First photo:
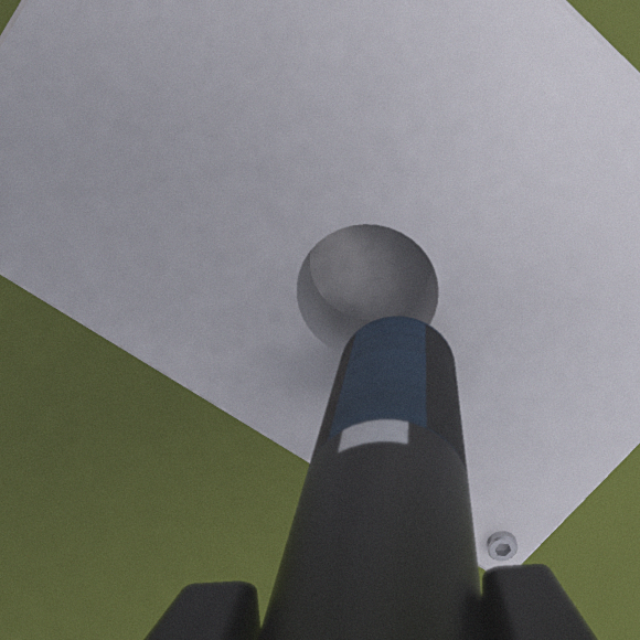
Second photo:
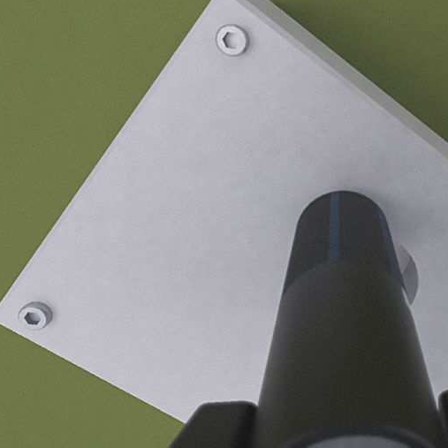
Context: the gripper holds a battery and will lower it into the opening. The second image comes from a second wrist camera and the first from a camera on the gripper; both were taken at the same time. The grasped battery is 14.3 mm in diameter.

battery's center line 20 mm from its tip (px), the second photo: (344, 295)
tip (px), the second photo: (342, 233)

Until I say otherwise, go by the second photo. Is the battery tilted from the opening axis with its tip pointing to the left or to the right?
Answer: left

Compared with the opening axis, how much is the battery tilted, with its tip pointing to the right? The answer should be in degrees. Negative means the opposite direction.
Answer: -3
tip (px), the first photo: (398, 368)

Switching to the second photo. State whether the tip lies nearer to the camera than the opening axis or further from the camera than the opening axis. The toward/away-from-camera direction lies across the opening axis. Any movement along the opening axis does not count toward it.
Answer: nearer

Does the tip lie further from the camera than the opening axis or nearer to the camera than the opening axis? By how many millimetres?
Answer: nearer, 9 mm
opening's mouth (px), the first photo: (368, 293)
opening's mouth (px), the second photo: (366, 282)
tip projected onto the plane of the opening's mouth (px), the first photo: (397, 363)
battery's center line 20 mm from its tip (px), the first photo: (390, 456)
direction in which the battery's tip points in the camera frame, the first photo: [-0.05, -0.33, 0.94]
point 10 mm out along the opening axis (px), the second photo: (366, 314)
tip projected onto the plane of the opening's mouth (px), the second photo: (343, 229)

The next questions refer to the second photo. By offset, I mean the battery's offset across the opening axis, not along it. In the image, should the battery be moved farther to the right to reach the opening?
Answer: Yes

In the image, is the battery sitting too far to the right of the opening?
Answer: No
